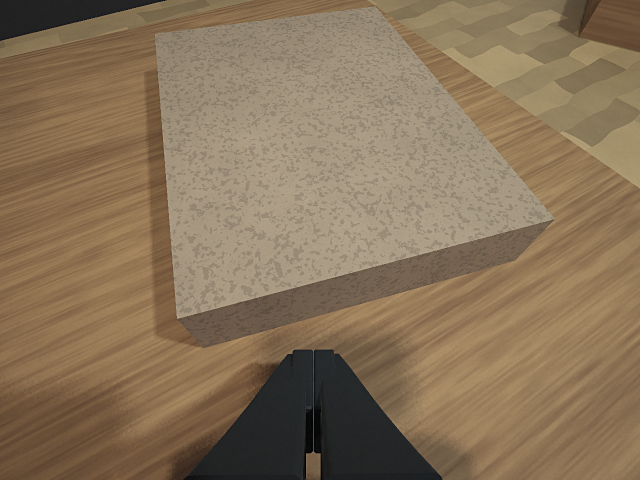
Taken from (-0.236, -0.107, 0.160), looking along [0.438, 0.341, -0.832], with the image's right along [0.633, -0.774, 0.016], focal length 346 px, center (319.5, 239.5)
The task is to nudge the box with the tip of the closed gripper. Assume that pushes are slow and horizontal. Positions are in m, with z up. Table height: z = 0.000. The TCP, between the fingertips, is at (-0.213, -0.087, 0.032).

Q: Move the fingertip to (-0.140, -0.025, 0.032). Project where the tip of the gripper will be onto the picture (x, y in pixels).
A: (312, 173)

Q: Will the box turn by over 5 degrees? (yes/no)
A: no

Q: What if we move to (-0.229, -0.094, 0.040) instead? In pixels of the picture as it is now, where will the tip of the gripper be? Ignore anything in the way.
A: (296, 417)
